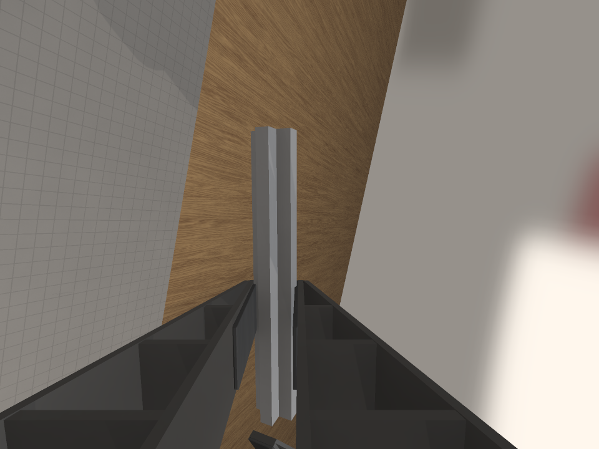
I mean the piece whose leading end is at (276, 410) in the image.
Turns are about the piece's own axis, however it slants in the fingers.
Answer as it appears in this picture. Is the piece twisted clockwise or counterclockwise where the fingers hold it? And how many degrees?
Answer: 24 deg clockwise
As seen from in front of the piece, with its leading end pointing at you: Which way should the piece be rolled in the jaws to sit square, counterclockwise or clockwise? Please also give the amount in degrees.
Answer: 24 deg clockwise
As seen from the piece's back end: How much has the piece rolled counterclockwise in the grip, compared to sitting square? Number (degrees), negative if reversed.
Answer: -24
